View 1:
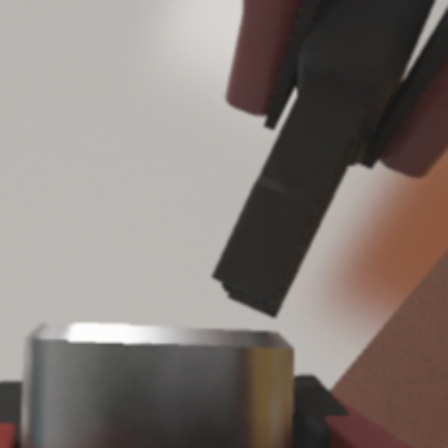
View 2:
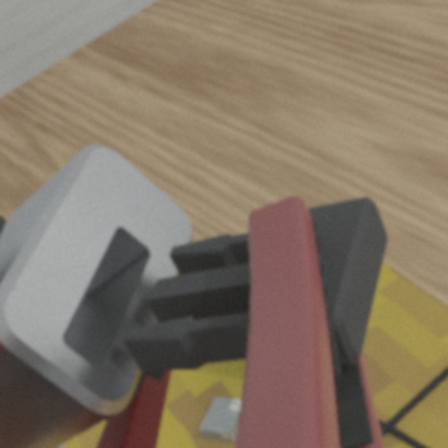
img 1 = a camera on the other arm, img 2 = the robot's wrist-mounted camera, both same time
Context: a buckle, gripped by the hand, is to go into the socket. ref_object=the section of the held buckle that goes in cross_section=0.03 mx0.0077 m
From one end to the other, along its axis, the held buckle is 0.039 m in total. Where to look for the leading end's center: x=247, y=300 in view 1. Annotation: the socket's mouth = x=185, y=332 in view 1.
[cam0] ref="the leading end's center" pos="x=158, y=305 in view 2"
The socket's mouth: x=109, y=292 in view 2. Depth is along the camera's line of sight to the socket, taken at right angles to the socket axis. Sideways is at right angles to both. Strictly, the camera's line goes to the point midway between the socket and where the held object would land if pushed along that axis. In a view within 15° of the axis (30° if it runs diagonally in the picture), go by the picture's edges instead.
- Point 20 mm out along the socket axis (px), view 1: x=190, y=181
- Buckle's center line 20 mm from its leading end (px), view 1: x=314, y=159
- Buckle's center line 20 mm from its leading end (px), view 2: x=258, y=290
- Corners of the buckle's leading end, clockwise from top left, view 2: x=173, y=245, x=189, y=276, x=142, y=373, x=122, y=339
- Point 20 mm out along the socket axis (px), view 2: x=179, y=242
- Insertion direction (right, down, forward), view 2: [-0.65, 0.45, 0.61]
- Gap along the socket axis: 4.5 mm
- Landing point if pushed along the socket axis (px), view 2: x=143, y=315
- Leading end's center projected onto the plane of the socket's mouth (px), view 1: x=246, y=334
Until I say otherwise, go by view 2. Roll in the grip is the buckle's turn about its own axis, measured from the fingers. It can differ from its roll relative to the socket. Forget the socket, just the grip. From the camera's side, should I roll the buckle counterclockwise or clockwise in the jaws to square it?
counterclockwise
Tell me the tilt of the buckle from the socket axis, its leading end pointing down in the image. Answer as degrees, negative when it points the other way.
-21
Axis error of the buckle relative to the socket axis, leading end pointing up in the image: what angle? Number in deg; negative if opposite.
21
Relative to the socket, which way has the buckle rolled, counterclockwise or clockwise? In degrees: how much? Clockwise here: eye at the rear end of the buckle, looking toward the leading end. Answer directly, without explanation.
5° clockwise
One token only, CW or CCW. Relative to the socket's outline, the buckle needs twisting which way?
CCW
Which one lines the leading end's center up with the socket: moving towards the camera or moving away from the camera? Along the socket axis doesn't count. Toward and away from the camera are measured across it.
Towards
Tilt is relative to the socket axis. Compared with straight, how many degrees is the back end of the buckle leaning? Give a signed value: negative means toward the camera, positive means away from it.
+9°
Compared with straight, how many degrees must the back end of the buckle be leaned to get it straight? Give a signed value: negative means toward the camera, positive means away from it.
-9°
